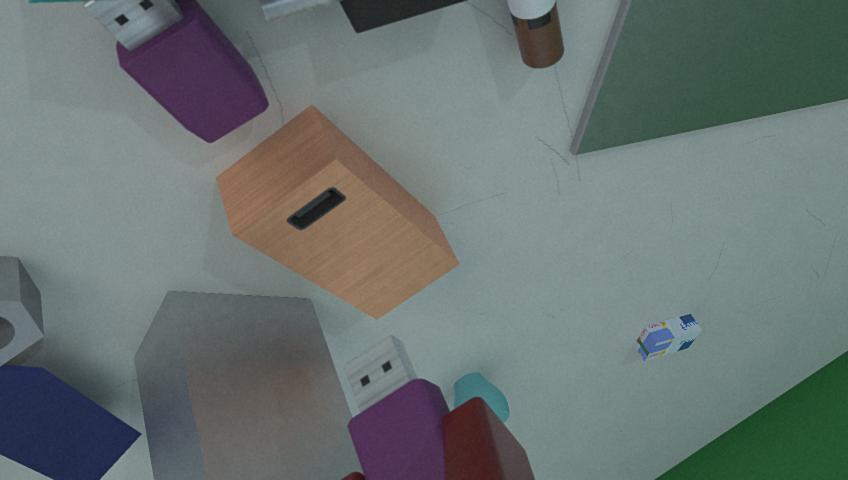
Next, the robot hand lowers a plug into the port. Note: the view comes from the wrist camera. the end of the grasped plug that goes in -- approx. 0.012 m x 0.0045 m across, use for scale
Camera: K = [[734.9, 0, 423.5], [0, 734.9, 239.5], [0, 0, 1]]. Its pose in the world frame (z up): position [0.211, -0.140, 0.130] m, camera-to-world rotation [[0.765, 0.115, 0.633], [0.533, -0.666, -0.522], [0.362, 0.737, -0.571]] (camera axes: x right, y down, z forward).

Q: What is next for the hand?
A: It's lined up and straight, so slide it straight in.
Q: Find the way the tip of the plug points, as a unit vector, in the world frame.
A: [0.00, 0.00, -1.00]
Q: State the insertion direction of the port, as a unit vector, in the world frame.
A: [0.00, 0.00, -1.00]
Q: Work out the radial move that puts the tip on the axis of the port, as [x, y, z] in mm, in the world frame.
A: [-0.2, 0.2, 0.0]
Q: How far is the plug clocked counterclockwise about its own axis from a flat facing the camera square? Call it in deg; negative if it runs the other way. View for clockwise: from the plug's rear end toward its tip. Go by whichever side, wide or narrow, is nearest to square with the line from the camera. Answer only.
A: +23
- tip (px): [372, 352]
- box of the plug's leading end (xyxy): [342, 333, 402, 370]
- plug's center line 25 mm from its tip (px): [417, 466]
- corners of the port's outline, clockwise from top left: [288, 219], [331, 188], [344, 198], [301, 228]
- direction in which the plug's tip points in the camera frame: [-0.36, -0.74, 0.57]
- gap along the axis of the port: 4.0 cm
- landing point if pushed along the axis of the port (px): [316, 209]
